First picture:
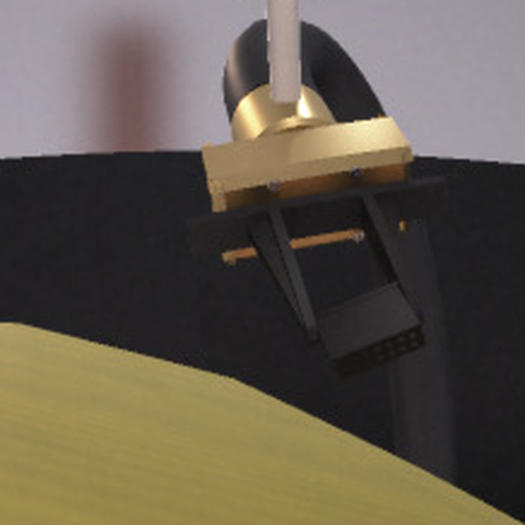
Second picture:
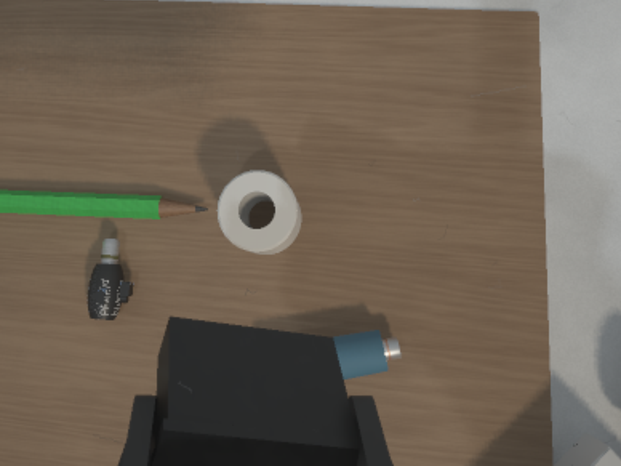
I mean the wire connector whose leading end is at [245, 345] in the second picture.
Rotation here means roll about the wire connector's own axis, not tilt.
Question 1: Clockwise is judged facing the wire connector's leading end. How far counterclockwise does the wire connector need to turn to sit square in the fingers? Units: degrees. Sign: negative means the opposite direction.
-13.3
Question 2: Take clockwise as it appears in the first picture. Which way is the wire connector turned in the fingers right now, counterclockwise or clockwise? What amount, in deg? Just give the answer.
Counterclockwise, 13.3°
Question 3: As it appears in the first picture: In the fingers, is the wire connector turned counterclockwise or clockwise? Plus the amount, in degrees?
Counterclockwise, 13.3°
